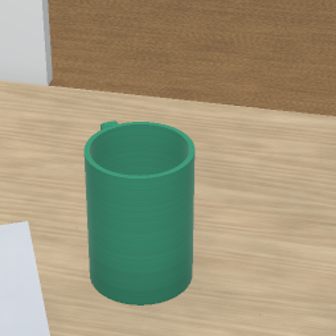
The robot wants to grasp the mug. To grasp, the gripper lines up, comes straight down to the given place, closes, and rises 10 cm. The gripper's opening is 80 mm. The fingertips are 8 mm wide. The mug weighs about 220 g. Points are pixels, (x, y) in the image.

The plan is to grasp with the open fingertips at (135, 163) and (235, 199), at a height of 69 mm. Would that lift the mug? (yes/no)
no
